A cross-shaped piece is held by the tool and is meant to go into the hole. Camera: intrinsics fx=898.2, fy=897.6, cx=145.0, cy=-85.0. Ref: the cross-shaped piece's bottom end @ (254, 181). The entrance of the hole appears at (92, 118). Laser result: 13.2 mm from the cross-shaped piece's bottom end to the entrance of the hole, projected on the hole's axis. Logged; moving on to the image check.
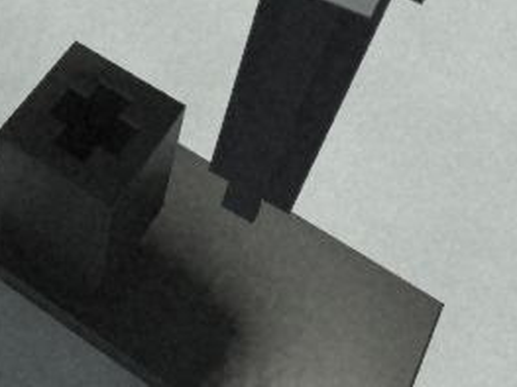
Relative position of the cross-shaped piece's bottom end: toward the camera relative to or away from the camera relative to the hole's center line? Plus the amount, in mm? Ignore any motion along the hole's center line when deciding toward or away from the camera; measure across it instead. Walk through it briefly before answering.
Tip at (254, 181), hole at (92, 118)
Gap along the axis ≈ 13.2 mm
Pushed straight in, it lands at (240, 217)
Its miss has a component of 61.0 px toward the camera
Scale that way ≈ 5.25 px/mm
Offset = 61.0 / 5.25 = 11.6 mm
So: Toward, 11.6 mm
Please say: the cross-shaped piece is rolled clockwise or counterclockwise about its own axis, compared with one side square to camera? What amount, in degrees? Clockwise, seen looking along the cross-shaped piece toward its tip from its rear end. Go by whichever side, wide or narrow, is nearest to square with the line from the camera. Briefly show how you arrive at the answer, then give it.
Across its tip, its midline runs from (219, 162) to (289, 200)
Square to the camera, that would run from (218, 165) to (290, 197)
So it's rolled about 5° clockwise
So: Clockwise, 5 deg
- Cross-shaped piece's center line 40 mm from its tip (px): (311, 32)
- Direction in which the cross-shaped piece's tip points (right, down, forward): [-0.09, 0.68, 0.73]
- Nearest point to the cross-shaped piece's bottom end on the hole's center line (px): (96, 78)
